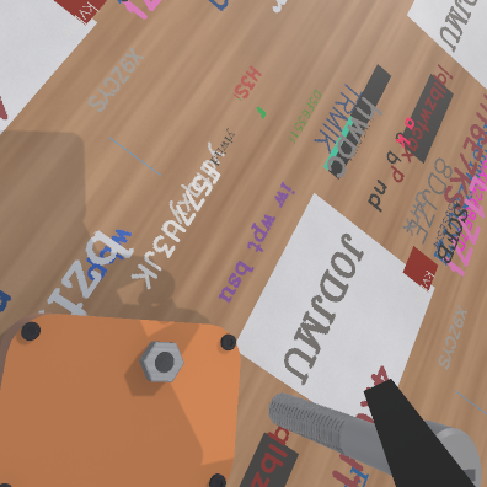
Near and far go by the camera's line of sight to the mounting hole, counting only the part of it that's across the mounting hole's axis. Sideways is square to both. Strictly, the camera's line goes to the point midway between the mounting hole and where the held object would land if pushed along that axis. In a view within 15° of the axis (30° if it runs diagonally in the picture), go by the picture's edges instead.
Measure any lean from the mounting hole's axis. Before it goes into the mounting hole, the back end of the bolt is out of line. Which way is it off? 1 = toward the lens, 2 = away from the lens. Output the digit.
2

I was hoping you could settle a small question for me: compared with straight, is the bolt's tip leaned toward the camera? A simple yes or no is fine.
Yes

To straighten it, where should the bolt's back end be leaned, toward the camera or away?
It should be leaned toward the camera.

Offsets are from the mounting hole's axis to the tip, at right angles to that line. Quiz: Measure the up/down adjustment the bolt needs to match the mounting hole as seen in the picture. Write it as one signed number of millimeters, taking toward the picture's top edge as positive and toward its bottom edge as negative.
+2.8 mm

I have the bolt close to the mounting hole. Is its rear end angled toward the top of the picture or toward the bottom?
Bottom

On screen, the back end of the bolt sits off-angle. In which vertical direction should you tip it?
Up

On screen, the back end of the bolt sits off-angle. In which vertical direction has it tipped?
Down

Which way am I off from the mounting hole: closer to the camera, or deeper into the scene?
Closer to the camera.
